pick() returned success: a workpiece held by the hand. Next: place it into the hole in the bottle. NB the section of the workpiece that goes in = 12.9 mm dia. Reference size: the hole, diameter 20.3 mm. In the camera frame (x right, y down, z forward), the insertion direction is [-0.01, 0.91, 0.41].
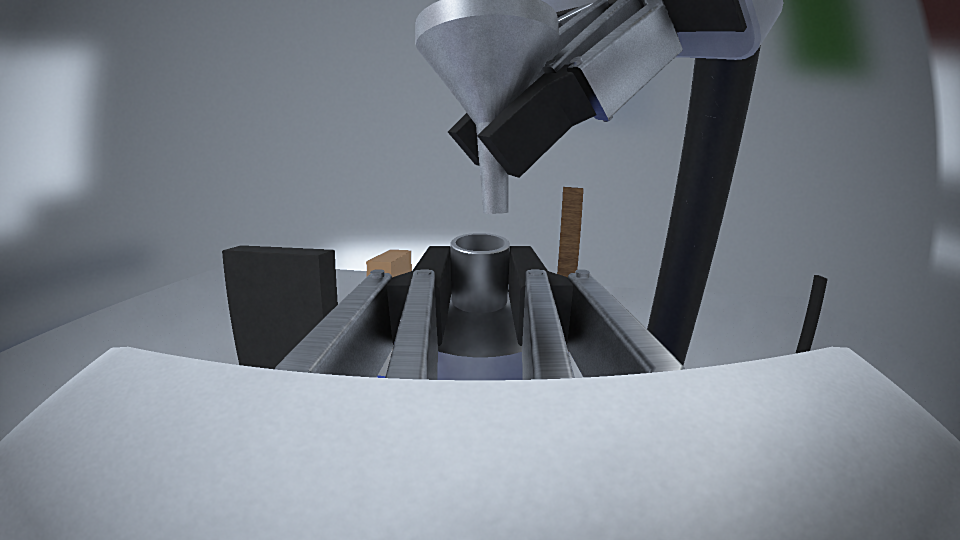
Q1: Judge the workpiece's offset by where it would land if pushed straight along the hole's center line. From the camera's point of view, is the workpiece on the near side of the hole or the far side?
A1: The far side.
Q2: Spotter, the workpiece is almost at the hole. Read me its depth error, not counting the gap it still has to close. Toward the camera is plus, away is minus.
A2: -4.1 mm
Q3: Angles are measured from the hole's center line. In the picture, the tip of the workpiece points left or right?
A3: right
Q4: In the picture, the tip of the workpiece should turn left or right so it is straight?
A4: left
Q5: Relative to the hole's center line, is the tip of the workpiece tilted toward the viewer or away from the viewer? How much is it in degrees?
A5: Toward, 11°
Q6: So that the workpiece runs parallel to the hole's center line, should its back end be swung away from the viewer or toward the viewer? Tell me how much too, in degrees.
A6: Toward, 11°
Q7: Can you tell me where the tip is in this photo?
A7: (495, 212)
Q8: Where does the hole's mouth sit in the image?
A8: (480, 242)
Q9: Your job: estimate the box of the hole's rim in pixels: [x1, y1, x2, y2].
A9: [455, 234, 504, 251]
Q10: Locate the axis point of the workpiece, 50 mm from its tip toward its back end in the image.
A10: (490, 92)
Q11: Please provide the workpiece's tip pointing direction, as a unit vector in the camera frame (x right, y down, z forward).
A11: [0.05, 0.97, 0.23]
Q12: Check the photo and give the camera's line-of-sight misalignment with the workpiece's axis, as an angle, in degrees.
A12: 85°
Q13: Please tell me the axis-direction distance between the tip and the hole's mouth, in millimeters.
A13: 11.6 mm
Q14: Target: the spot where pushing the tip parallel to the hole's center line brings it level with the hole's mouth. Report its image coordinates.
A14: (495, 239)
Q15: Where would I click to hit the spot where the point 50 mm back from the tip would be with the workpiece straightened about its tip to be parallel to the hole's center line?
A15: (498, 89)
